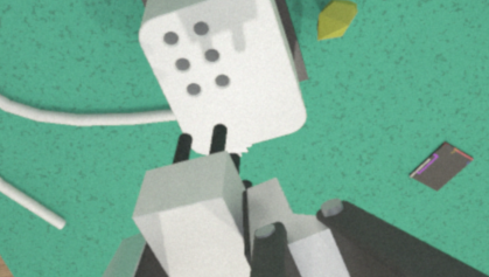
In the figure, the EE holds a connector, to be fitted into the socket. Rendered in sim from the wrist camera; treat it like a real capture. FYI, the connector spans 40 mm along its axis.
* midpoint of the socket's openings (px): (197, 60)
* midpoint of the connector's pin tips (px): (216, 162)
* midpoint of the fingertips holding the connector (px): (207, 228)
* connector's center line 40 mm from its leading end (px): (203, 256)
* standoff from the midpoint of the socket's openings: 43 mm
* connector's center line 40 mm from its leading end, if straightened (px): (216, 259)
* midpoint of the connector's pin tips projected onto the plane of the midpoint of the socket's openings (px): (216, 91)
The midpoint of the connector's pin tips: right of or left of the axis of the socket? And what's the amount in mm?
right, 8 mm
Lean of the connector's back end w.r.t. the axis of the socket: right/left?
left
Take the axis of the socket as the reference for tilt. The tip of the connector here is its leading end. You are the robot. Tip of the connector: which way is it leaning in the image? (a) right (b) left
a
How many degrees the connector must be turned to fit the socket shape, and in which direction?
2.0° clockwise
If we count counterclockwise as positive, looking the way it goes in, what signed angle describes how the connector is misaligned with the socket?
2.0°
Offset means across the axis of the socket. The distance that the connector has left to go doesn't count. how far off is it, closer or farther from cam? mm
farther, 14 mm
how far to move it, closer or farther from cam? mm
closer, 14 mm
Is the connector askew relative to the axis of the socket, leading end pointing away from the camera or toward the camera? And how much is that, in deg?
away, 1.4 deg
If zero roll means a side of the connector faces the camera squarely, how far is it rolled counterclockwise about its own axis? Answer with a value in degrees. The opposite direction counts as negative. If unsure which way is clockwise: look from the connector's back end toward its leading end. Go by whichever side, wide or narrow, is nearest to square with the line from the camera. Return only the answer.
27.5
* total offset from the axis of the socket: 16 mm
